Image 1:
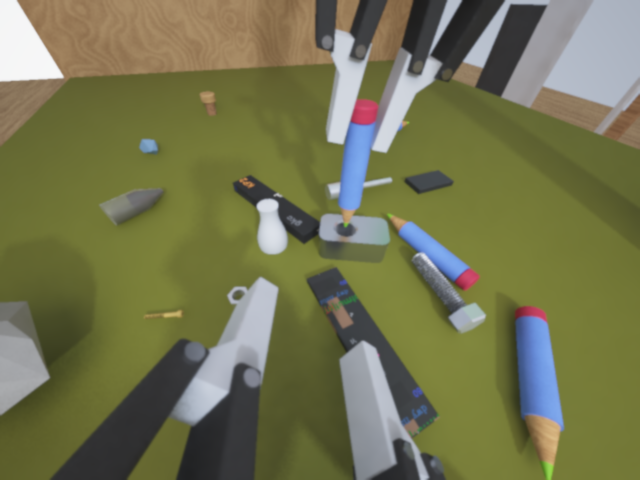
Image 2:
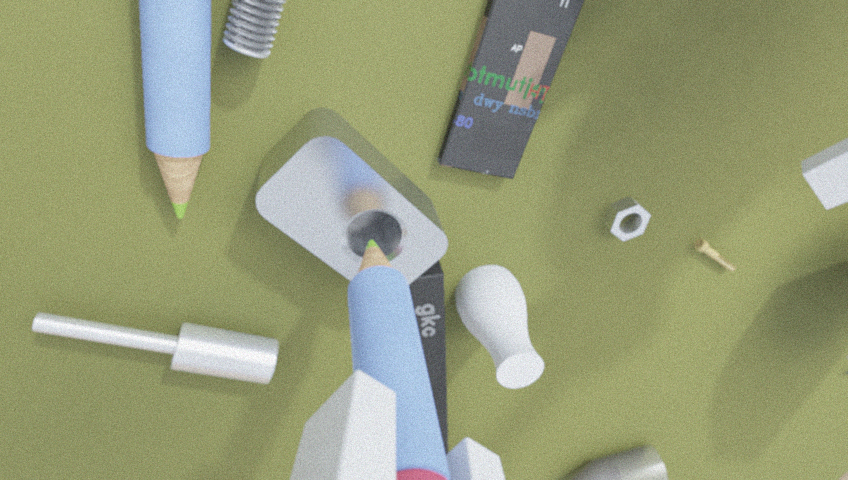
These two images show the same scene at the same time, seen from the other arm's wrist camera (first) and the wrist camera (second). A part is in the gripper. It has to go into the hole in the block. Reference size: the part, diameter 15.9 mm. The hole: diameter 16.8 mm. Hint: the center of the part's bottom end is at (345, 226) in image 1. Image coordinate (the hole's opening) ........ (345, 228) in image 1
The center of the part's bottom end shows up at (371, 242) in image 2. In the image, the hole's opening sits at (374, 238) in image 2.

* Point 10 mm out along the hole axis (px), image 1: (347, 218)
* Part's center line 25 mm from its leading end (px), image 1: (349, 200)
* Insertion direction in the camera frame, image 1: [-0.03, 0.69, 0.72]
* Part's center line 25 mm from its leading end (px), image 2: (379, 295)
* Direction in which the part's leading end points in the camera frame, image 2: [-0.16, -0.54, 0.82]
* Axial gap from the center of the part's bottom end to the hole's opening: 0 mm
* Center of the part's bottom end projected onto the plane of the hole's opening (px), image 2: (371, 242)
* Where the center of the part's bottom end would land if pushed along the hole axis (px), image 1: (345, 226)
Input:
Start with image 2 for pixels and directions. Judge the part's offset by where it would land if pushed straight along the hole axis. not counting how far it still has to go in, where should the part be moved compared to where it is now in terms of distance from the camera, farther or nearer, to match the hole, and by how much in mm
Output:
nearer, 1 mm
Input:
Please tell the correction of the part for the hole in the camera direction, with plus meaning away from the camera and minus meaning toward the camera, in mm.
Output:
-1 mm
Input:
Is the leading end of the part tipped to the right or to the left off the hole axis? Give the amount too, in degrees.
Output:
1 deg right
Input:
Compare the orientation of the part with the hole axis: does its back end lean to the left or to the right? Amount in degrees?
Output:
1 deg left
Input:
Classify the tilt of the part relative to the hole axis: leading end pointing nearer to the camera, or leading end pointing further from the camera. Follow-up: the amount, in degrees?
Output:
0 deg
